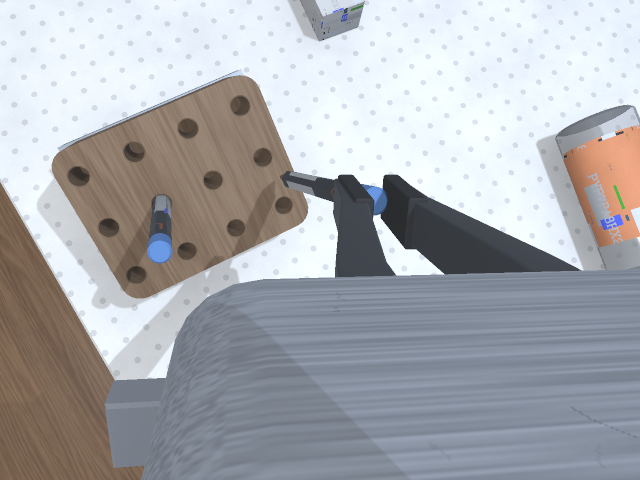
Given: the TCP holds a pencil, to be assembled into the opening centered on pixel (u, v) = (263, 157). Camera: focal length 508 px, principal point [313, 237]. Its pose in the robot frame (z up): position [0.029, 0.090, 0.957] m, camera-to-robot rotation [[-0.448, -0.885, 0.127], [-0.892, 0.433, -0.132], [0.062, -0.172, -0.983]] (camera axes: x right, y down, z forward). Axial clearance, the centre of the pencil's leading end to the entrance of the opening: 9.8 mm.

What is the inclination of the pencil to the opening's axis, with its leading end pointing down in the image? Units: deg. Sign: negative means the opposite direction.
6
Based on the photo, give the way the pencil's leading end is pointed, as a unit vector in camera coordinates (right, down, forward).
[-0.30, -0.17, 0.94]
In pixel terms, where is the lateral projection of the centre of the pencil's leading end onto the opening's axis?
[266, 160]
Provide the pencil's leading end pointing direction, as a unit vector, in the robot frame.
[0.41, 0.07, -0.91]
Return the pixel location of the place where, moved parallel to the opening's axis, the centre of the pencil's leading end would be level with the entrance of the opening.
[277, 174]
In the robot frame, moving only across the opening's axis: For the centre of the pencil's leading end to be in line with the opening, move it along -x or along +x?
+x
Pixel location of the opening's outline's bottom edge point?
[263, 166]
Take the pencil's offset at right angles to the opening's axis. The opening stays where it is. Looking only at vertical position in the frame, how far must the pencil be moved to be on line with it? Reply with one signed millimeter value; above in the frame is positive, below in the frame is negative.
+10.3 mm
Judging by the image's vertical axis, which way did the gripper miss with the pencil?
Down
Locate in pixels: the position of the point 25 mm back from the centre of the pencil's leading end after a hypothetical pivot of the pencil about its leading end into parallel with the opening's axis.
[289, 184]
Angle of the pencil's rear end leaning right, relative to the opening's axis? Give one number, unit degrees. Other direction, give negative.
2
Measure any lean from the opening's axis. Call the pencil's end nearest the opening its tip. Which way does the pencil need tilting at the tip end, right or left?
Right
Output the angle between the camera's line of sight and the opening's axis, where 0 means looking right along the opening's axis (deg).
12
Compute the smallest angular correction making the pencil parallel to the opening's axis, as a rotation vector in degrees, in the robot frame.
[-3, -4, -2]
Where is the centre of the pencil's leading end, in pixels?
[280, 176]
